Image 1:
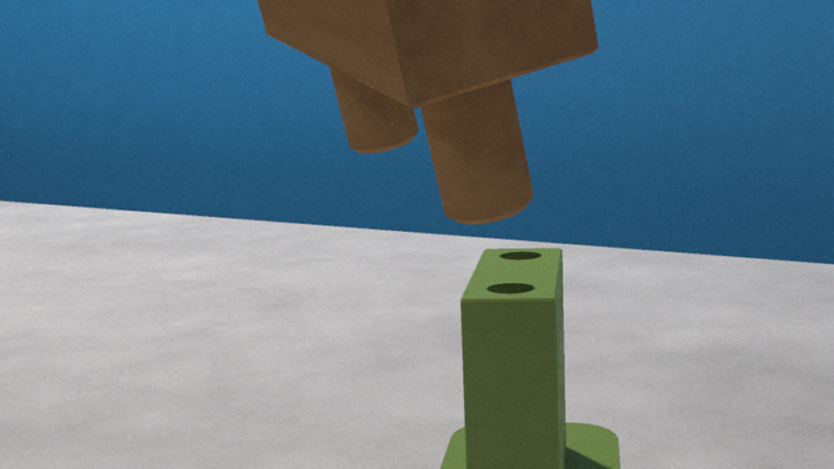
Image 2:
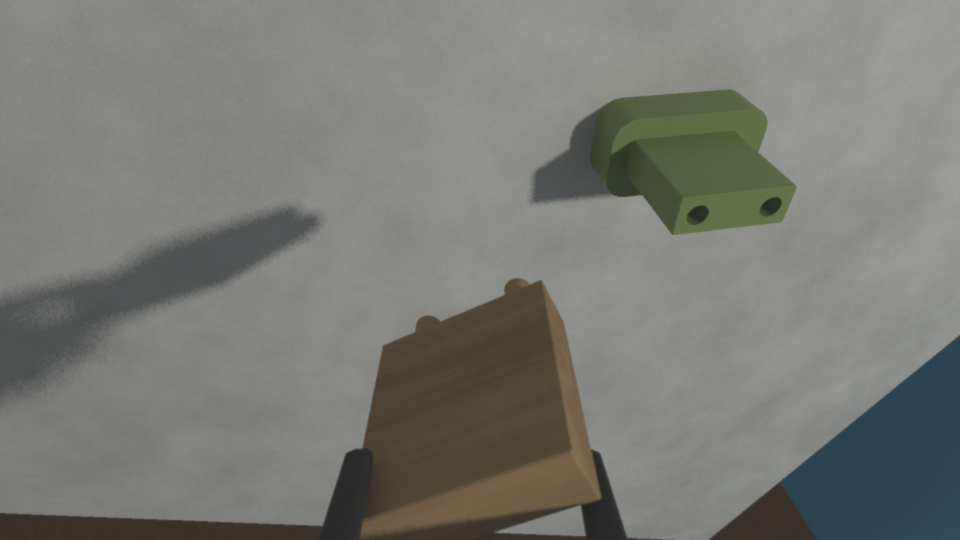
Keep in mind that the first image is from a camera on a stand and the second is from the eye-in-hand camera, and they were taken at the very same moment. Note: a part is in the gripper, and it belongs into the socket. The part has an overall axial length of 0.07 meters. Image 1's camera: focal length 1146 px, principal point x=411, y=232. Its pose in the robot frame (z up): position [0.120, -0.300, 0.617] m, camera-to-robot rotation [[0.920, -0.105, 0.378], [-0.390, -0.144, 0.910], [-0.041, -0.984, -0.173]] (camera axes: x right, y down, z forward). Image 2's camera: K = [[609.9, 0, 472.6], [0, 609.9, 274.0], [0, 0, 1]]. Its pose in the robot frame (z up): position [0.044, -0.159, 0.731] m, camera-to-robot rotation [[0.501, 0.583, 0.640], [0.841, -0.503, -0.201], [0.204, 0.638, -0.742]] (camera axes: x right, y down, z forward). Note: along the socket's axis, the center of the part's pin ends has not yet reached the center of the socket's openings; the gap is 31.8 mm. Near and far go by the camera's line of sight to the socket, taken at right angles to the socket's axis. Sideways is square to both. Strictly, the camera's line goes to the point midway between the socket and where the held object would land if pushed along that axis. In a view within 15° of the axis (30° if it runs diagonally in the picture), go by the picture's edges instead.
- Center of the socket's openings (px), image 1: x=515, y=270
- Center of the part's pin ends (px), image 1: x=431, y=172
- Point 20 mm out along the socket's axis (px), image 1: x=513, y=165
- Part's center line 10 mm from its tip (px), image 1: x=408, y=71
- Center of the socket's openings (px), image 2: x=734, y=211
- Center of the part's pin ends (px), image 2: x=472, y=306
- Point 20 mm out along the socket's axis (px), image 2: x=765, y=244
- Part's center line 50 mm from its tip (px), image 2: x=472, y=434
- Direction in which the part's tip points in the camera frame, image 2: [0.00, -0.53, 0.85]
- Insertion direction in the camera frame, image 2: [-0.20, -0.64, 0.74]
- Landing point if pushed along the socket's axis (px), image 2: x=452, y=241
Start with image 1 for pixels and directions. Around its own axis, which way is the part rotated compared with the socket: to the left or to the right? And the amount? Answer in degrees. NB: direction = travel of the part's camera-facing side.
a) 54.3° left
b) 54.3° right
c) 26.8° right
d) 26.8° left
c
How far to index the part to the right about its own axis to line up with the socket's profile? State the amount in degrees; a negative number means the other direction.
-26.8
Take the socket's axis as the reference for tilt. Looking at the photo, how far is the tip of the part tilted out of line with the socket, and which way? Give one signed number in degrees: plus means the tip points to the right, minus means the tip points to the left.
9.6°
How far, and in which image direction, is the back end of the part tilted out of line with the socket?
9.6° to the left
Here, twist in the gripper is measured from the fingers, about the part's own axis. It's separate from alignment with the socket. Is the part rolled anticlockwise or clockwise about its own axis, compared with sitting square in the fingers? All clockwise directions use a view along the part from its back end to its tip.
Anticlockwise
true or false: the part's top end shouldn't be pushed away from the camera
false
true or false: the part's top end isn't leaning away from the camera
true
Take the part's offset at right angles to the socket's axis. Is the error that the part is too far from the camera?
No
